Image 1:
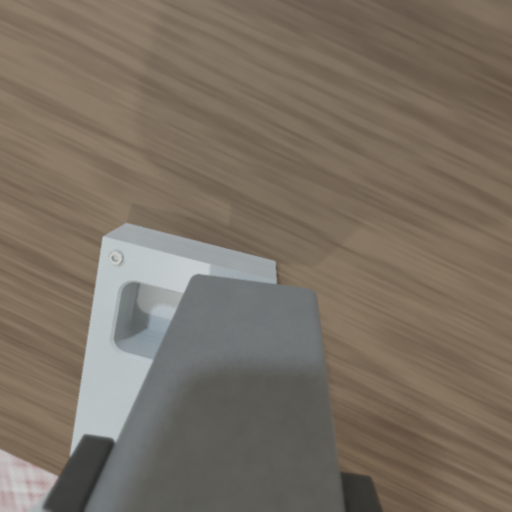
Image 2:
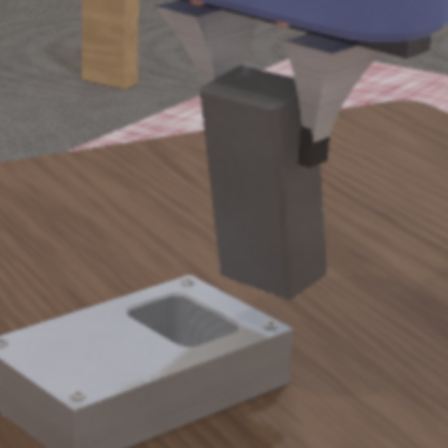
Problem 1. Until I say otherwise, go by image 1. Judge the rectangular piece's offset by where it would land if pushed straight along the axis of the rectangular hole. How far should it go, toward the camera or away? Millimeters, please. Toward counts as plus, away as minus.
-23.3 mm
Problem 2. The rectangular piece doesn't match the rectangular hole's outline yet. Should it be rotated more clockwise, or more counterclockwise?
It should be rotated more clockwise.
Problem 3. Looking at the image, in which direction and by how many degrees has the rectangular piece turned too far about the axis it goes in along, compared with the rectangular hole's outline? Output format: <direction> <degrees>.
counterclockwise 8
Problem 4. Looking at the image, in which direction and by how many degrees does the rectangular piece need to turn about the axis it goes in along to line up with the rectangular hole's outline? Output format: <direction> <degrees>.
clockwise 8
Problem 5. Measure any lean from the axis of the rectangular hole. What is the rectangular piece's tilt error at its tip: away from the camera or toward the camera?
The tip is off by 10° toward the camera.
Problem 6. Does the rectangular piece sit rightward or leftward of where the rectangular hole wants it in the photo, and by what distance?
Rightward, 20.7 mm
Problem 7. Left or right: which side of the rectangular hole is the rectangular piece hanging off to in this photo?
right
